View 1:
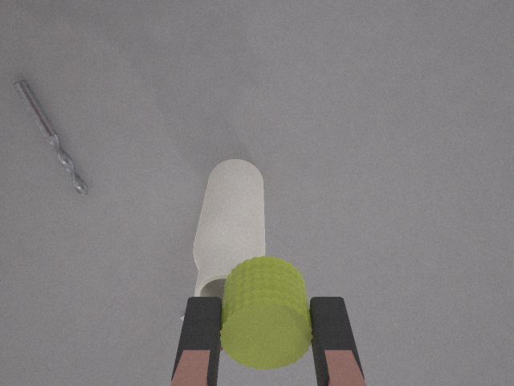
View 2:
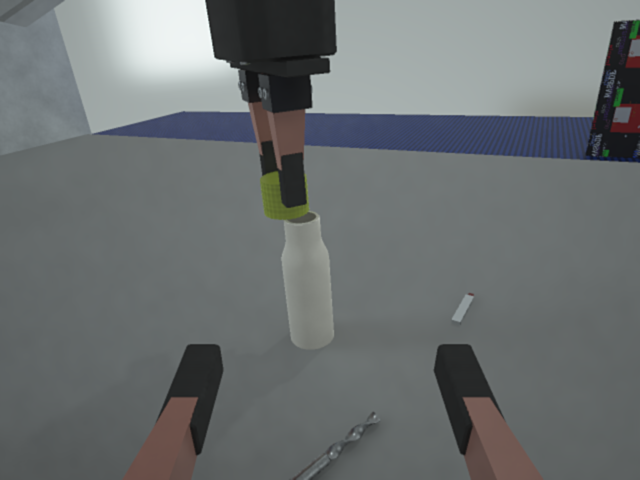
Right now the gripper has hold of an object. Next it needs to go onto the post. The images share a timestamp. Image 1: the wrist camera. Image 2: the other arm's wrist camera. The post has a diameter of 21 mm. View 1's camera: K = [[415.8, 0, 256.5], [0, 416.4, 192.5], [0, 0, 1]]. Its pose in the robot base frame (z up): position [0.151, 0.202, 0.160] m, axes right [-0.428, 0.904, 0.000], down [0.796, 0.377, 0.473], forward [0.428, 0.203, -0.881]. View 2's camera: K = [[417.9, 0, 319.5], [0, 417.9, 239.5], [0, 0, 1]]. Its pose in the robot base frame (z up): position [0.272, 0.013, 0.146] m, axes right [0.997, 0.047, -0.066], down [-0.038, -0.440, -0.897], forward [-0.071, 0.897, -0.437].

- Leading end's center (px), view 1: x=264, y=288
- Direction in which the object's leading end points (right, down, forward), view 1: [0.00, -0.47, 0.88]
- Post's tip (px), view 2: x=301, y=217
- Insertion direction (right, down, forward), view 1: [0.00, -0.47, 0.88]
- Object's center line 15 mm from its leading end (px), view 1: x=265, y=321
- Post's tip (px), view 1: x=224, y=298
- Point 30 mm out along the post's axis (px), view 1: x=217, y=373
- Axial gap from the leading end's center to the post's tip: 0.2 mm
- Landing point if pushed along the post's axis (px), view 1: x=264, y=288
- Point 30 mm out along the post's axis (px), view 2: x=296, y=166
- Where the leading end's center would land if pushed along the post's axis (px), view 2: x=286, y=211
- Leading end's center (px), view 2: x=286, y=211
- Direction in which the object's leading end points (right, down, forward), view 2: [0.07, 0.90, 0.44]
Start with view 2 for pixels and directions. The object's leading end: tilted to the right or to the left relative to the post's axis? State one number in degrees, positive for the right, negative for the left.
0
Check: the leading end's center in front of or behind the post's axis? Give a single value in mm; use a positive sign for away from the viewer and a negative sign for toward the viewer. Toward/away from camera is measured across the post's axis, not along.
11.7
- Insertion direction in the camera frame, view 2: [0.07, 0.90, 0.44]
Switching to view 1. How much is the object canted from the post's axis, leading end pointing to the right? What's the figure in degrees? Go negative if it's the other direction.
0
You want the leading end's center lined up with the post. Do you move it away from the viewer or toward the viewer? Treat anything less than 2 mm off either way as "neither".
Away
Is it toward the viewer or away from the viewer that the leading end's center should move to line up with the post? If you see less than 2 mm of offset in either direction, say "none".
Away
